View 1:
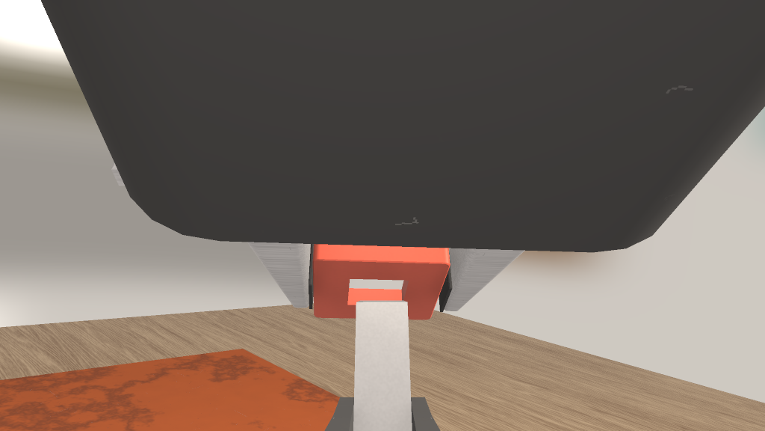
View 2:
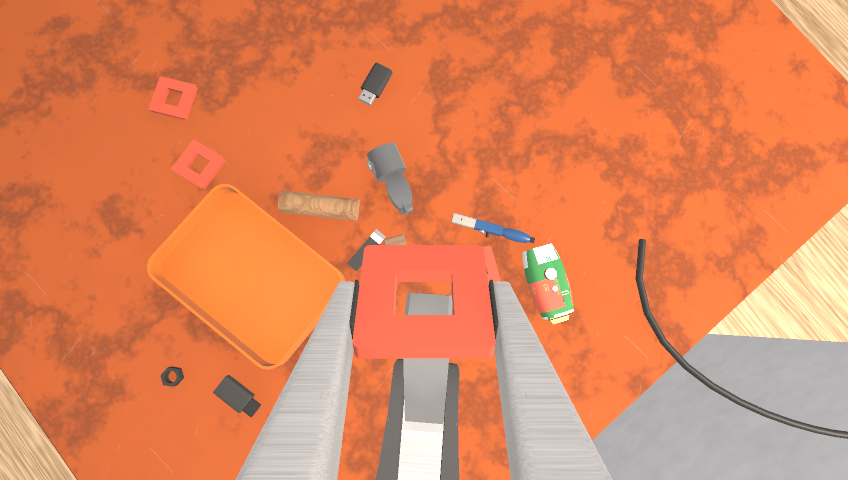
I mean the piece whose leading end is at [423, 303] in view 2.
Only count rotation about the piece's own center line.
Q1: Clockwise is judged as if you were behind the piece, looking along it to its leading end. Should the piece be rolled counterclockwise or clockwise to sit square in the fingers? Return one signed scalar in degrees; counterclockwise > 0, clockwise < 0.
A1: 0
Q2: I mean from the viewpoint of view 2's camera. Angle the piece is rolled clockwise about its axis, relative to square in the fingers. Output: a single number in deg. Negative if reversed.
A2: 0
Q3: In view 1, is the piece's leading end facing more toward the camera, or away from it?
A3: Toward
